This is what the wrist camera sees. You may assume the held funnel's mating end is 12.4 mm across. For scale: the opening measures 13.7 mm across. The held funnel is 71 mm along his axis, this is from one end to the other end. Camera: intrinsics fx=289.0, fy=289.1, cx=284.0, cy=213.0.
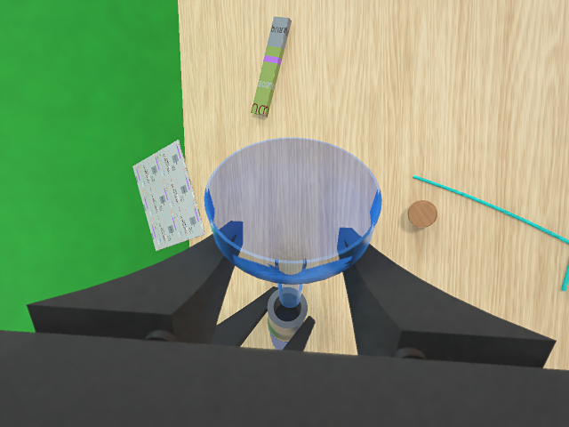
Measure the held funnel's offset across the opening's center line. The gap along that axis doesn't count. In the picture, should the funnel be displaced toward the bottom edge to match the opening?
Yes
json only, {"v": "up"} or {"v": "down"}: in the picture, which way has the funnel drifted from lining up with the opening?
{"v": "up"}
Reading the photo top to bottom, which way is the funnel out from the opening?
Toward the top
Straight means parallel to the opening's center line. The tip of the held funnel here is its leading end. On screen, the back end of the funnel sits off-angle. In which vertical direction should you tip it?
Down
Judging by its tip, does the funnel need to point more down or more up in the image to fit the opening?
up
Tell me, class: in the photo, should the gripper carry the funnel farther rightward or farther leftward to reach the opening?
It should carry it farther leftward.
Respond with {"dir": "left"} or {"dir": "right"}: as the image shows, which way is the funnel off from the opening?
{"dir": "right"}
